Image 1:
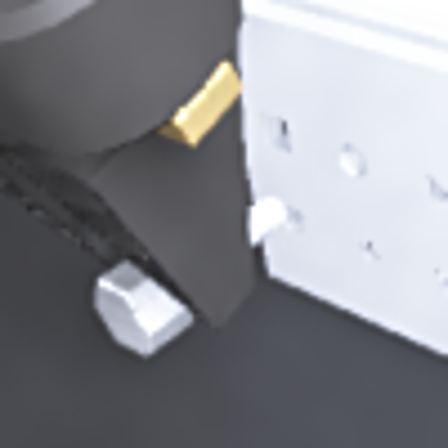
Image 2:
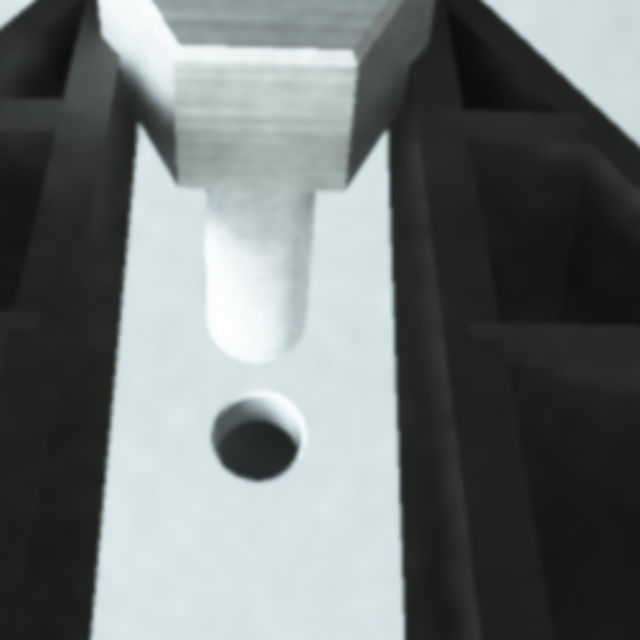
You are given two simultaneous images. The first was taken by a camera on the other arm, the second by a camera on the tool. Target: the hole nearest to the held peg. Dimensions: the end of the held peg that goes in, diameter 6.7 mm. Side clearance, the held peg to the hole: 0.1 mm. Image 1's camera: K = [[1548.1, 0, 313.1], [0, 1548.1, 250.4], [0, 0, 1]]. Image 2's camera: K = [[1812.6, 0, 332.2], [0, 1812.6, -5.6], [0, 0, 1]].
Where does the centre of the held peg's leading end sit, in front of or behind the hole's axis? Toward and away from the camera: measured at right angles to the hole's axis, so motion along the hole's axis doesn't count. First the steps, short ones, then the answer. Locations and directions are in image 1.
Image 1: tip at (274, 210), hole at (353, 160)
Image 2: tip at (257, 316), hole at (258, 436)
Let g be the gap along the axis, d the offset away from image 1's camera, and s the offset downward in image 1
s ≈ -0.4 mm
In image 1 it looks 19.2 mm out along the axis: 0.82 g + 0.57 d = 19.2
In image 2 it looks -0.3 mm across the axis (right is positive): 0.79 d - 0.62 s = -0.3
Solving: g = 23.9 mm, d = -0.7 mm
Final answer: in front
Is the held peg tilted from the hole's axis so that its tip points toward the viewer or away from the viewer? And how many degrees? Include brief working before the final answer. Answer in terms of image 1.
If it were straight, the held peg would be seen about 58° from end-on
It's seen about 60° from end-on
Its back end leans 60 - 58 = 2° away from the viewer, so its tip points toward the viewer
Final answer: toward, 2°
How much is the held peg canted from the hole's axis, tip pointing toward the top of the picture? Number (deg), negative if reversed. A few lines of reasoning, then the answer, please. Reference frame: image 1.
Tip at (274, 210)
30 mm back along its center line: (167, 286)
If it were straight, that would be at (166, 282)
The difference has a component of 3.9 px toward the bottom of the picture
At about 5.08 px/mm, that's 3.9 / 5.08 = 0.8 mm
Its back end leans asin(0.8 / 30) = 2° that way, so its tip points toward the top of the picture
Final answer: 2
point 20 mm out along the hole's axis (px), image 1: (287, 204)
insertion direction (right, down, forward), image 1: [0.70, -0.48, 0.53]
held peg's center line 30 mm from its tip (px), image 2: (265, 69)
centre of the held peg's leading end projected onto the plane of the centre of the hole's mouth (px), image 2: (254, 444)
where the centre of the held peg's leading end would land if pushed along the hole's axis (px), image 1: (353, 158)
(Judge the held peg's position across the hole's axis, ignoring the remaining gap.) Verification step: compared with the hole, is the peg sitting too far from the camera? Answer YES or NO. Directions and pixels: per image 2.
NO
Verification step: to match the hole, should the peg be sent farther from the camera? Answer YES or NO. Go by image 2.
YES
